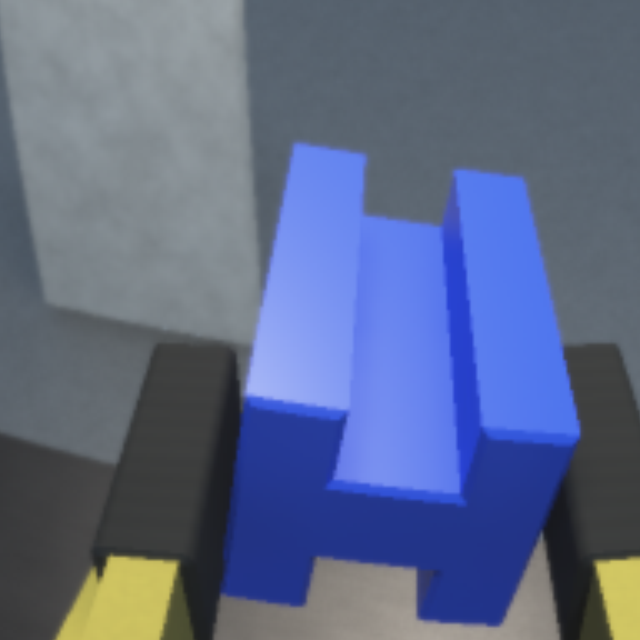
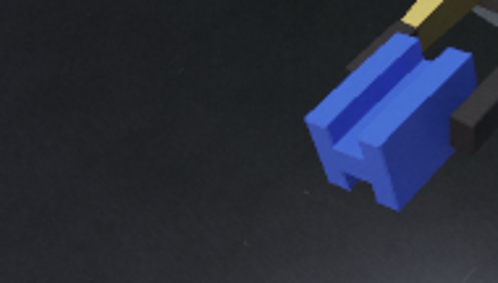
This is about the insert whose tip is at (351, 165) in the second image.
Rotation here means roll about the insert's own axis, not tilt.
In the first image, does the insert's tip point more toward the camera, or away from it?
Away
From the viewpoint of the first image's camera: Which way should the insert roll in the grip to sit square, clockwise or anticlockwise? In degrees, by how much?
Anticlockwise, 10°
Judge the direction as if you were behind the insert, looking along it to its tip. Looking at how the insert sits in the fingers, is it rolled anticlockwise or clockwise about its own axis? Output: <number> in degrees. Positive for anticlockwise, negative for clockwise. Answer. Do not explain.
-10
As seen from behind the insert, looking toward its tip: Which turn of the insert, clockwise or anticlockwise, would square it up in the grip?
Anticlockwise
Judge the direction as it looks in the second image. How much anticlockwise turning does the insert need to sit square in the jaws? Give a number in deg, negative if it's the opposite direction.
-10
